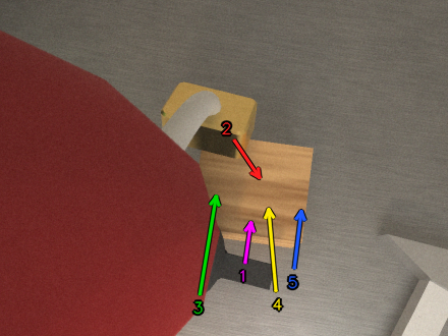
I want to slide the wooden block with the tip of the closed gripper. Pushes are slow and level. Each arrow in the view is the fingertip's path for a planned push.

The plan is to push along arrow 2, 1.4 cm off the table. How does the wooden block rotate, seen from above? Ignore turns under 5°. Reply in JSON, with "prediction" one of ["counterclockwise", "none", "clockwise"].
{"prediction": "clockwise"}
